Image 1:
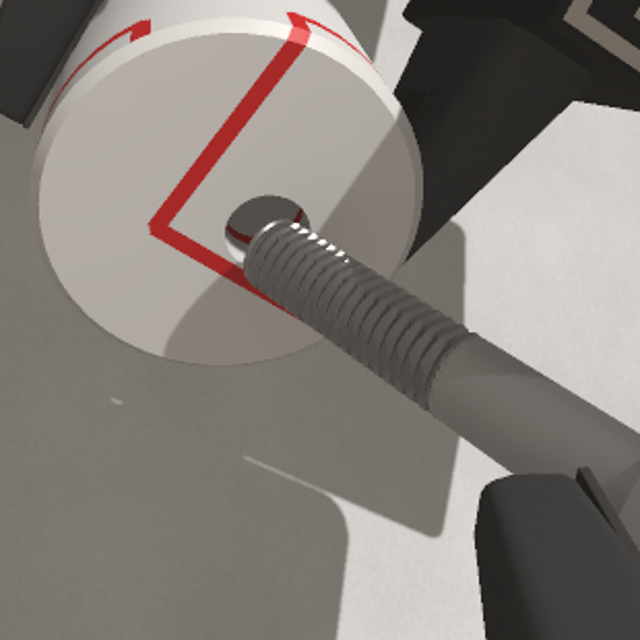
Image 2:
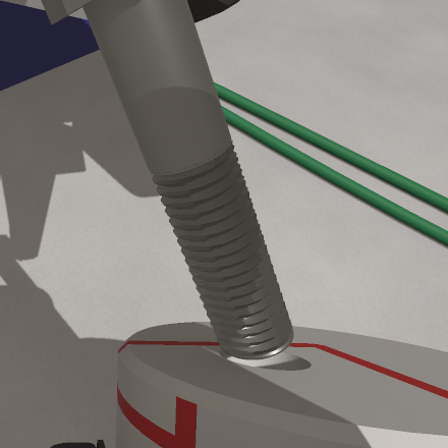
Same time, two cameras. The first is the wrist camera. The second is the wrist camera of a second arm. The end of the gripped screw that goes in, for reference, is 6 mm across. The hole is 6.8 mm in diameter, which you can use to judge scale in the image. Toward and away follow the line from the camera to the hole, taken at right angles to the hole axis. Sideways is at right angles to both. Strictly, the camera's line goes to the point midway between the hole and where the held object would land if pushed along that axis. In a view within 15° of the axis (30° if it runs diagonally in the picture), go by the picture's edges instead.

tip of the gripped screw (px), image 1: (270, 251)
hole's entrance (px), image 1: (267, 233)
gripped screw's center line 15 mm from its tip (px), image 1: (424, 354)
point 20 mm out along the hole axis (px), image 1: (308, 409)
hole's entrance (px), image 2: (262, 357)
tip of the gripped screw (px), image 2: (254, 337)
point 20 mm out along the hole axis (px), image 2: (273, 120)
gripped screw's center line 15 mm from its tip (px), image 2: (200, 188)
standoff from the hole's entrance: 0.16 cm
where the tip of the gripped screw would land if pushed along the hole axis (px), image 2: (254, 355)
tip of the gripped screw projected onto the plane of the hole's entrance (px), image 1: (268, 241)
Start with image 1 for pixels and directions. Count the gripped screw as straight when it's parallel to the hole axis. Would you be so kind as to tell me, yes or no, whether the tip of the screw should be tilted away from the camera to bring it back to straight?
Yes
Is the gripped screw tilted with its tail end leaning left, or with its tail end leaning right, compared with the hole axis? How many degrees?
33.0 degrees right
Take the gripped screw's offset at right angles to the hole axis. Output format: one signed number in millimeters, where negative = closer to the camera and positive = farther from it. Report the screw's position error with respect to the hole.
0.7
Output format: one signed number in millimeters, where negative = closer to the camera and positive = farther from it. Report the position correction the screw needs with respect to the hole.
-0.7
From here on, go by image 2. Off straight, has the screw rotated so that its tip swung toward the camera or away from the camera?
Away from the camera
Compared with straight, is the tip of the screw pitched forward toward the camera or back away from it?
The tip is pitched back away from the camera.
